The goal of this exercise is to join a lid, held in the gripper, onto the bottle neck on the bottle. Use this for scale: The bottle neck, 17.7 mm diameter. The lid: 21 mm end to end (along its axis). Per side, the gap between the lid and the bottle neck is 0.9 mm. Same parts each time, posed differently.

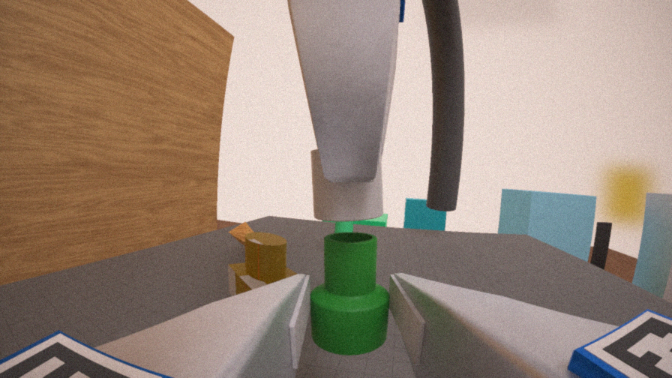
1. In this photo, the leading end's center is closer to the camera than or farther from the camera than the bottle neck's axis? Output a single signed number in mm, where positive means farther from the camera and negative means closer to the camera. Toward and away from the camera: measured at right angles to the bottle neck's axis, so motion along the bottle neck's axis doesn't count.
-3.3
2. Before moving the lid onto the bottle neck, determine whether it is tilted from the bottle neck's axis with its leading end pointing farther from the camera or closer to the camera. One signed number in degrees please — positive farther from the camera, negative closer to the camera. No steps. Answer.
1
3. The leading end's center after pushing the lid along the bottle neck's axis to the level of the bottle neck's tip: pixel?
[348, 239]
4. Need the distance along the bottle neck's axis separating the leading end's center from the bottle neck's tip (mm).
7.7

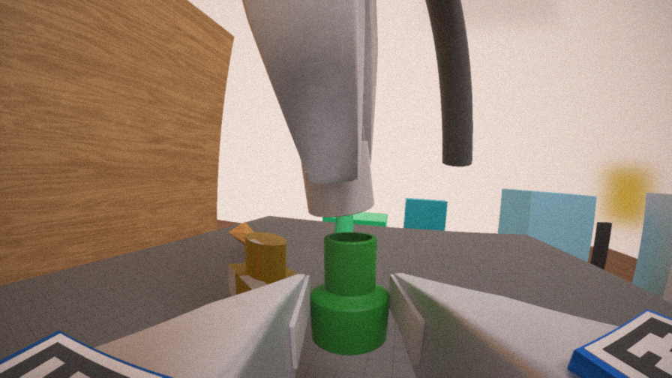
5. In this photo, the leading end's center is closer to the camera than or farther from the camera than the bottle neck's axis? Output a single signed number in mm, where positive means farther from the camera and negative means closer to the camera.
0.6
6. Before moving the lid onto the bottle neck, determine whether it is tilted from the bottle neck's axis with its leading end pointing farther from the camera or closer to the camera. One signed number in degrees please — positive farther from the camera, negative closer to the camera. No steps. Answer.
8
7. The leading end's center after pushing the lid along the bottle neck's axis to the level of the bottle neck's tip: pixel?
[341, 236]
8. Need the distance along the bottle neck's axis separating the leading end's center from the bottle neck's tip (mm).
9.7
